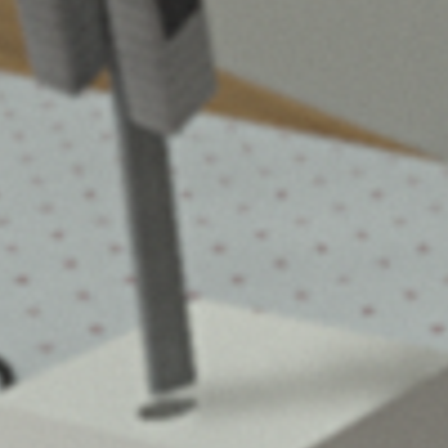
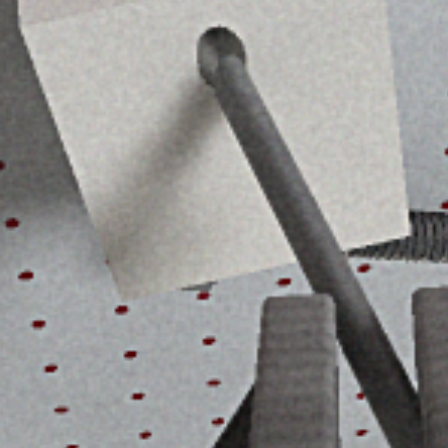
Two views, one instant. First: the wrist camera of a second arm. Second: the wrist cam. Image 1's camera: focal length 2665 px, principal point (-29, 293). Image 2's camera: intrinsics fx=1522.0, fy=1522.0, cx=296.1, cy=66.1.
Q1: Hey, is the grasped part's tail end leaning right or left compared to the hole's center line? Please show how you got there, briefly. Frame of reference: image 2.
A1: Tip at (230, 83)
30 mm back along its center line: (346, 308)
If it were straight, that would be at (284, 327)
The difference has a component of 64.6 px right
At about 11.22 px/mm, that's 64.6 / 11.22 = 5.8 mm
Its tail end leans asin(5.8 / 30) = 11° that way, so its tip points left
Answer: Right

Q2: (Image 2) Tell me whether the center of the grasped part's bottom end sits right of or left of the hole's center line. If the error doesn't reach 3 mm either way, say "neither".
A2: neither

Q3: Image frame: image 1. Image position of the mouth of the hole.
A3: (166, 408)

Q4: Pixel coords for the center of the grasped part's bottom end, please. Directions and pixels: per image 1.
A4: (173, 387)

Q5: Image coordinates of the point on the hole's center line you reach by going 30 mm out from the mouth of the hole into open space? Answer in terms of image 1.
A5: (179, 143)

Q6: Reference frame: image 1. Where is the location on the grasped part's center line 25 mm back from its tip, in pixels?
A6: (145, 164)

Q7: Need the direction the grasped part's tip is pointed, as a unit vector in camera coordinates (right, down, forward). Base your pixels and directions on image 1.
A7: [0.13, 0.97, 0.18]

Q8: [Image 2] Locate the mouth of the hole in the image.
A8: (221, 58)

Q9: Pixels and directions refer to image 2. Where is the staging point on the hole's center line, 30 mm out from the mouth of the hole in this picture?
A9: (273, 299)

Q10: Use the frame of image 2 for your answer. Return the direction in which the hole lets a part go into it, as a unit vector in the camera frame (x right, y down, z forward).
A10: [-0.19, -0.72, 0.67]

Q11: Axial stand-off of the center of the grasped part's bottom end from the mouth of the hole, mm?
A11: 1.9 mm

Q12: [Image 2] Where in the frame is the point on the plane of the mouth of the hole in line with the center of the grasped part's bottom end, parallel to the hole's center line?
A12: (228, 69)

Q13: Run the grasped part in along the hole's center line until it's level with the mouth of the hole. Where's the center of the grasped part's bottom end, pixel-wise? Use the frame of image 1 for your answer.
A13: (172, 403)
